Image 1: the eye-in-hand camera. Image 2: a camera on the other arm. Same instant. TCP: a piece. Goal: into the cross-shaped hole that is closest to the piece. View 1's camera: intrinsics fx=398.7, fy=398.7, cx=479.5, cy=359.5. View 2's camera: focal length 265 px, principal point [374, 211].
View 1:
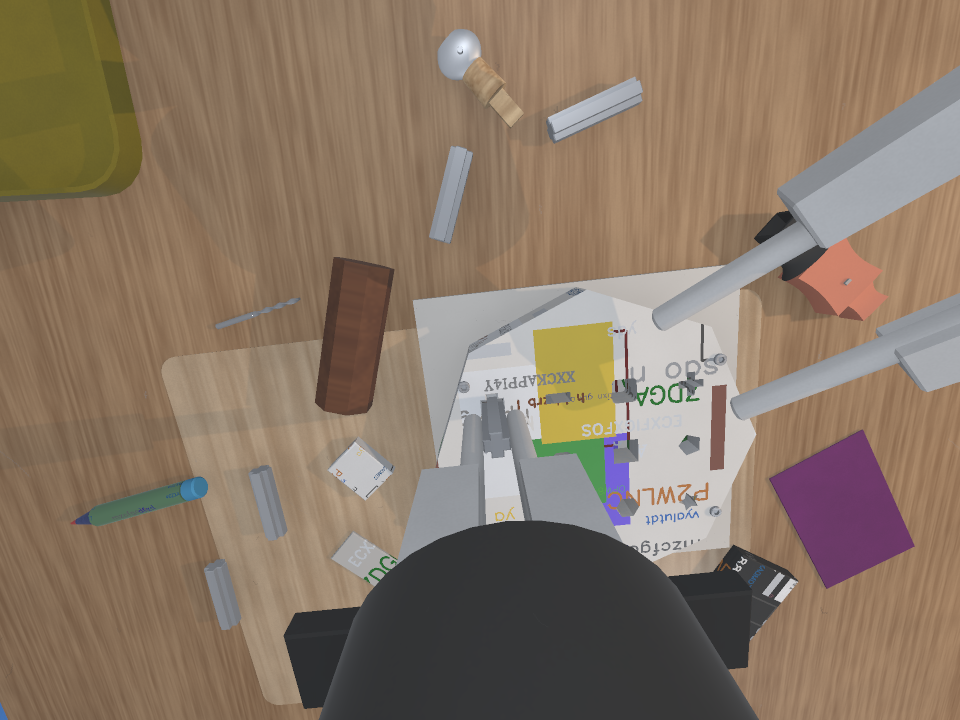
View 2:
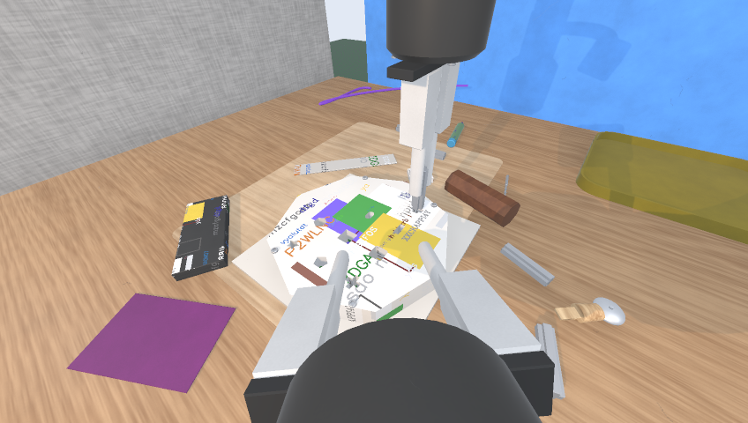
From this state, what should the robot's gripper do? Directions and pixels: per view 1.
It's lined up and straight, so slide it straight in.
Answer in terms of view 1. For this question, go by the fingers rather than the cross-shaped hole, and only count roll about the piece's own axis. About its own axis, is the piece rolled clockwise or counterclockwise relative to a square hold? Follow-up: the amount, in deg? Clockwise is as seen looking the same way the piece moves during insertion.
0°
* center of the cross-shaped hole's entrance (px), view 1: [492, 405]
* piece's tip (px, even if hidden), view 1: [492, 406]
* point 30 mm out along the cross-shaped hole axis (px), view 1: [495, 427]
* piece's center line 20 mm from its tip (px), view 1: [494, 421]
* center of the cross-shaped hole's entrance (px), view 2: [417, 208]
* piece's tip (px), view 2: [417, 206]
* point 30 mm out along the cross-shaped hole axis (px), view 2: [419, 185]
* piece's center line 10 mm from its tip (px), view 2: [418, 199]
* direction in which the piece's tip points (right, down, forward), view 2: [0.03, 0.74, 0.67]
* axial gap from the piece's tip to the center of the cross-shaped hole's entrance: 2.7 mm
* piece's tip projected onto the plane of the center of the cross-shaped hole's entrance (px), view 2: [417, 208]
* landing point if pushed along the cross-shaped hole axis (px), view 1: [492, 405]
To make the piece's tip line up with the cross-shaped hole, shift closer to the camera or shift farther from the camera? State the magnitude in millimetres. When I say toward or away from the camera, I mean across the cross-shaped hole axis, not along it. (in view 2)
0.0 mm
